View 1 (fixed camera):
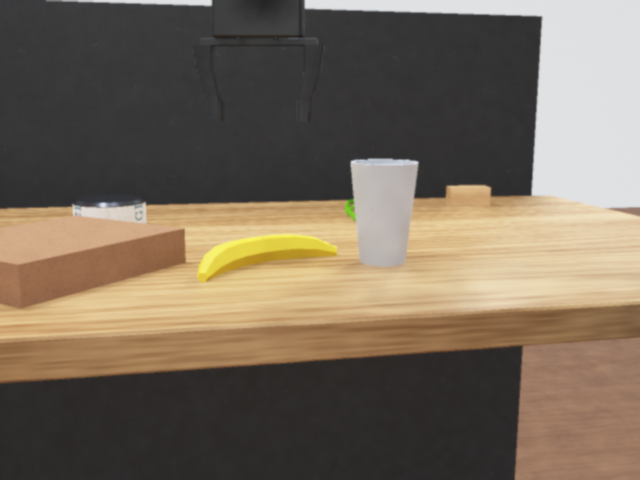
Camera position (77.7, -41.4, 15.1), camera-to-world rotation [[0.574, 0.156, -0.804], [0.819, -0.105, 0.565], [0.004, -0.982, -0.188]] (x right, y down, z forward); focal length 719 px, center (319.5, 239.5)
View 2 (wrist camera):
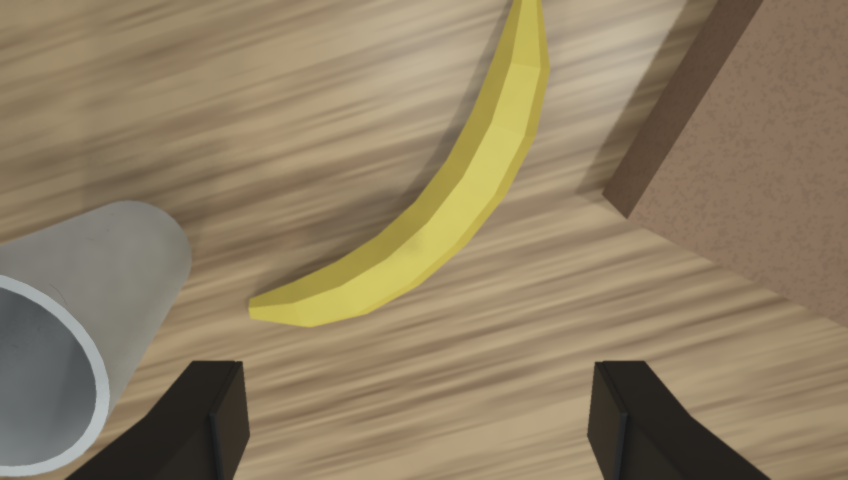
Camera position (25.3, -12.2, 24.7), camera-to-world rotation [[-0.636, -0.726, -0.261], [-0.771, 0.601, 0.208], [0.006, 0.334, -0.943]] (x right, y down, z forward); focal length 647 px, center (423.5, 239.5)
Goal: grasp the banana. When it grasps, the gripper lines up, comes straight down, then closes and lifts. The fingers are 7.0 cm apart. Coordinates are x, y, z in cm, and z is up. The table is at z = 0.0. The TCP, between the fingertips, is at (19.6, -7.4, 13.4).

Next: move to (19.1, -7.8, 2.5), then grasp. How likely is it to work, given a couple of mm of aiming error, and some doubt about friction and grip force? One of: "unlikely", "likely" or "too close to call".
unlikely

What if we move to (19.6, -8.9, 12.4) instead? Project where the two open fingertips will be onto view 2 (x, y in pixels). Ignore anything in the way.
(308, 334) and (635, 334)

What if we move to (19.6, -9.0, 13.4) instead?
(305, 356) and (657, 356)
